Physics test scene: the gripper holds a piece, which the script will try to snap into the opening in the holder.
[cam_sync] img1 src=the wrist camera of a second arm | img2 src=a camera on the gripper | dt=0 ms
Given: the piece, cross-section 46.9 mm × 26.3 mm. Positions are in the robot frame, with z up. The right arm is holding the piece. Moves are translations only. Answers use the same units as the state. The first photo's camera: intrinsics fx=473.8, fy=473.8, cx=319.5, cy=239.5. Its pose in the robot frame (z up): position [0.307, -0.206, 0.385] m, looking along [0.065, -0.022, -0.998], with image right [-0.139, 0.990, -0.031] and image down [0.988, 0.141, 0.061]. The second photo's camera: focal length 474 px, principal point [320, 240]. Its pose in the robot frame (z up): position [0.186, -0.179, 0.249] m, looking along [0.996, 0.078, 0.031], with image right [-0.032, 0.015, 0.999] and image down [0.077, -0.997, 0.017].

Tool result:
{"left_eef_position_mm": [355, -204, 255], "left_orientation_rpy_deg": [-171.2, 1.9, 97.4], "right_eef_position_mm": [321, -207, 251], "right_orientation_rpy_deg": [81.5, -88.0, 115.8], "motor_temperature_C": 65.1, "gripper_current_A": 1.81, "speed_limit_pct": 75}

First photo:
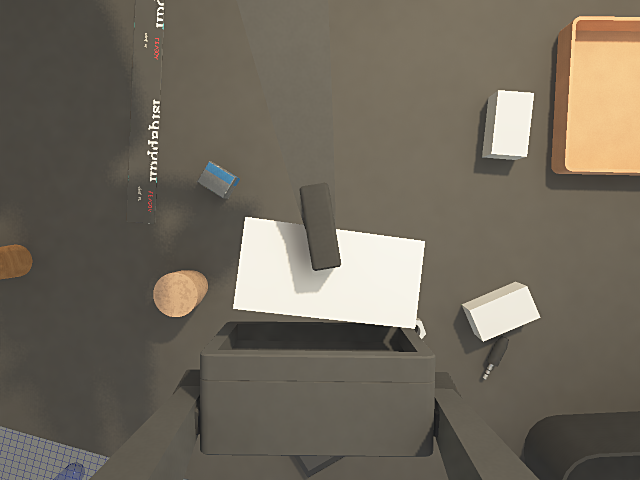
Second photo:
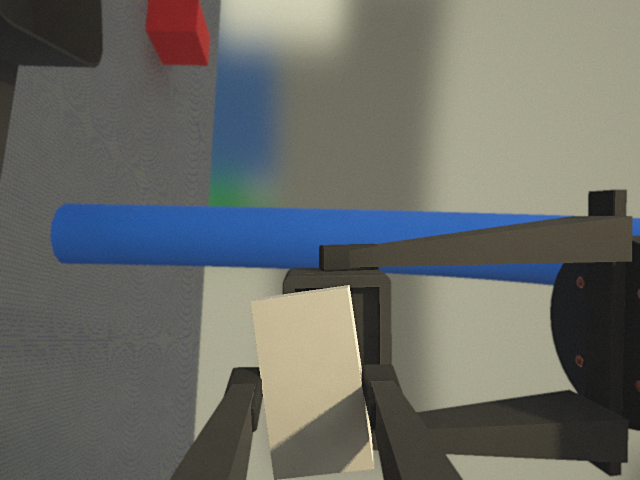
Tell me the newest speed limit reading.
75%
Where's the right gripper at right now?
[321, -207, 251]
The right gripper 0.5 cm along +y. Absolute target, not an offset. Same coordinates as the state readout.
[321, -202, 251]
